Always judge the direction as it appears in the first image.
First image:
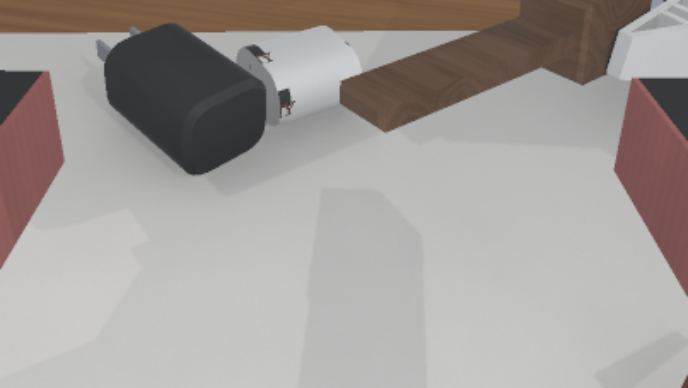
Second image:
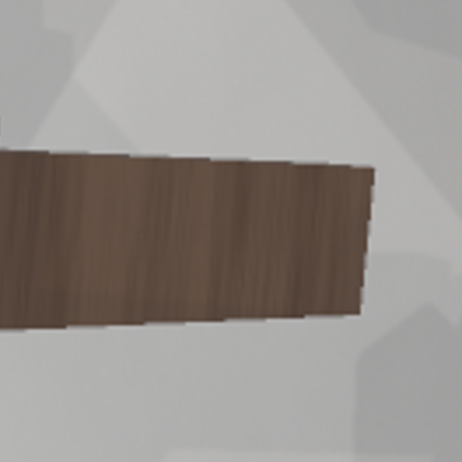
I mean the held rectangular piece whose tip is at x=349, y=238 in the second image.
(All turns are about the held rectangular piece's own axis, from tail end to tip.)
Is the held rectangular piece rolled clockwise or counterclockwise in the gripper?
counterclockwise
